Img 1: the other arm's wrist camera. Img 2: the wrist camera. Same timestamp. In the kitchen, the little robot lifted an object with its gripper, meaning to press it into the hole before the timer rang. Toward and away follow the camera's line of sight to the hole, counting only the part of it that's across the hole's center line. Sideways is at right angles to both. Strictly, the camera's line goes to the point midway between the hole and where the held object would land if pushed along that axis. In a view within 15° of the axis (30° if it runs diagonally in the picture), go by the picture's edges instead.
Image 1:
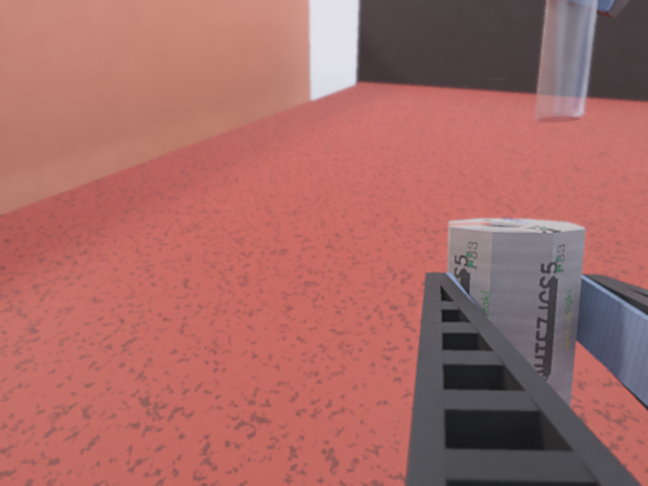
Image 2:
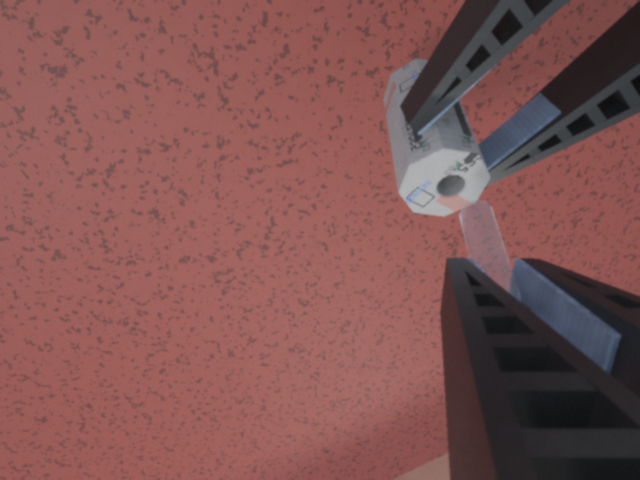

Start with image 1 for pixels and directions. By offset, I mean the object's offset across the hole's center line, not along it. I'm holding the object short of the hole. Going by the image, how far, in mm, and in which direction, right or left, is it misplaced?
9.5 mm, right

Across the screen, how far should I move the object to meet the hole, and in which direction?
9.5 mm to the left

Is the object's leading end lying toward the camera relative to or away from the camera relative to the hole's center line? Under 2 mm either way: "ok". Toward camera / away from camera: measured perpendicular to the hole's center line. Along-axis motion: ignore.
toward

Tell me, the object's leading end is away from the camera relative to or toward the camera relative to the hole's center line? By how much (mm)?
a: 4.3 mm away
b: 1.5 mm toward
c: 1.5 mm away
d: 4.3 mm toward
d

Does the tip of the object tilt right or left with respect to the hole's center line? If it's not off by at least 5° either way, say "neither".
neither
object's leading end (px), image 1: x=558, y=119
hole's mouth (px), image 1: x=503, y=224
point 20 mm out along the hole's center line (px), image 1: x=508, y=136
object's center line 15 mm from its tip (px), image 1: x=567, y=42
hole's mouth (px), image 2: x=451, y=186
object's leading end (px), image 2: x=475, y=210
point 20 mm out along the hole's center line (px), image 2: x=463, y=230
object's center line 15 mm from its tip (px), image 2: x=486, y=250
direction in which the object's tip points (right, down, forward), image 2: [0.06, -0.74, 0.67]
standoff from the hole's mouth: 22.4 mm
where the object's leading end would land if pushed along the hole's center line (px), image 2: x=458, y=161
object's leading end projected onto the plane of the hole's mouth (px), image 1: x=550, y=228

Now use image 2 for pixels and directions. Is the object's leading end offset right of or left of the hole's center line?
right

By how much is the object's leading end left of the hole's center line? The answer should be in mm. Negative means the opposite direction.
-4.5
